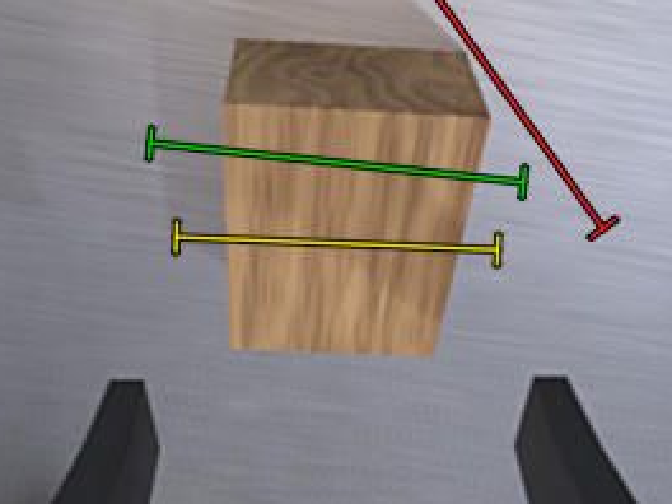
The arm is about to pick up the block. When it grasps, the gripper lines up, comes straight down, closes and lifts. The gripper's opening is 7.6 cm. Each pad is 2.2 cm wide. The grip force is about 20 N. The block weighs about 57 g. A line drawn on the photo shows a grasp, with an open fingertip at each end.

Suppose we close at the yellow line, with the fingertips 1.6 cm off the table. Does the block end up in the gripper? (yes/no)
yes
